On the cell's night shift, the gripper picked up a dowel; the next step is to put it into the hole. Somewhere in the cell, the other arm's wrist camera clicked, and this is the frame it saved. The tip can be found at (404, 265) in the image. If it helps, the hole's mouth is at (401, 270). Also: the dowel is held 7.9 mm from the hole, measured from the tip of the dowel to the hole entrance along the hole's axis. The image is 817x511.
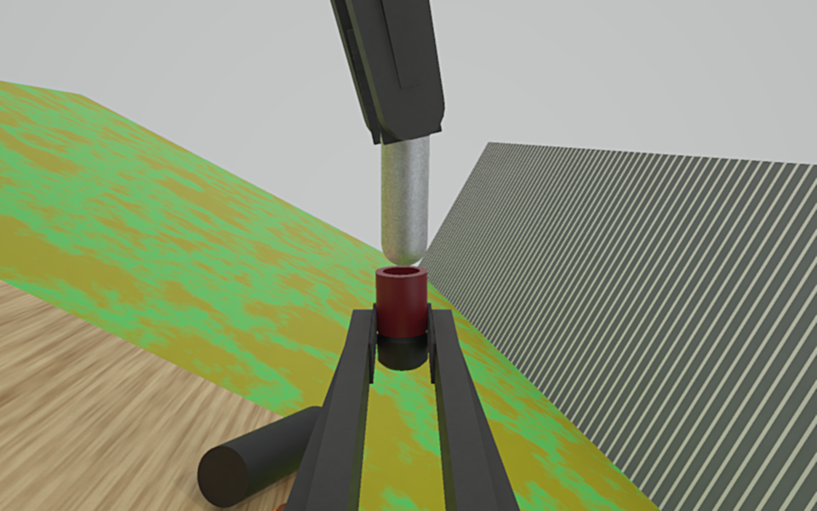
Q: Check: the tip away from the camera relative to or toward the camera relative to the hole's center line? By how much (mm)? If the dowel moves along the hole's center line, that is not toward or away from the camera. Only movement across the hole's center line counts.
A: Toward, 29.3 mm
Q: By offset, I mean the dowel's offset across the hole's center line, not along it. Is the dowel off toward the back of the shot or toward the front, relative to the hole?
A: Toward the front
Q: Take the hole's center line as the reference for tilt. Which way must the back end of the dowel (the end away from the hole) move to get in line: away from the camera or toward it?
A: Away from the camera
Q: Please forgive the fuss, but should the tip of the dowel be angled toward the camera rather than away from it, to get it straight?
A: Yes
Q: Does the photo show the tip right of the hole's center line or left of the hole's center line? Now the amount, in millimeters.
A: Right, 0.6 mm
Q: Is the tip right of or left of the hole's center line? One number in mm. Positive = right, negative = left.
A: 0.6
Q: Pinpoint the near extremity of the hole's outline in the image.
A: (401, 275)
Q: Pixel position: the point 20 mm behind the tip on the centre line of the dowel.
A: (405, 159)
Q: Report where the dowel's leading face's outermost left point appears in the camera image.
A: (393, 264)
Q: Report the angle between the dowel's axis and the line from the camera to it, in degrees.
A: 73 degrees
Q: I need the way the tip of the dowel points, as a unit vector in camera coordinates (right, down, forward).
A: [-0.01, 0.96, 0.27]
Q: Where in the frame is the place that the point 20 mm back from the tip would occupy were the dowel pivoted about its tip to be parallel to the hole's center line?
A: (402, 158)
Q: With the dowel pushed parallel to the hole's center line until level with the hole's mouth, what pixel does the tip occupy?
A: (404, 304)
